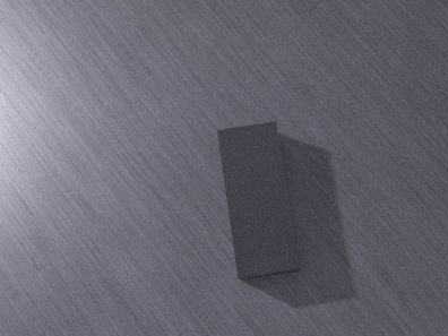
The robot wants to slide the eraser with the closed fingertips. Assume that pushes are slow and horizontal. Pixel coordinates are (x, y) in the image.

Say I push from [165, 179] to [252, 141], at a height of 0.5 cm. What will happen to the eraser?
It slides, and turns clockwise by about 35° (seen from above).
